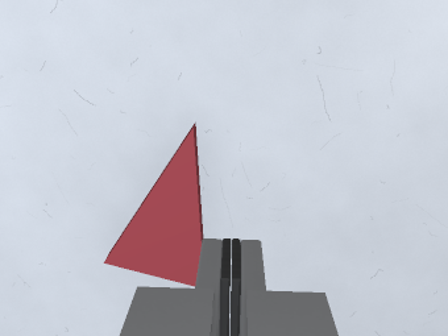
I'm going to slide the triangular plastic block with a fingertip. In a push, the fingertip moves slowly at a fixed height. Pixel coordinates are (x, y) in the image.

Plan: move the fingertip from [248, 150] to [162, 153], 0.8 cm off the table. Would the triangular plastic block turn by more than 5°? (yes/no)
yes
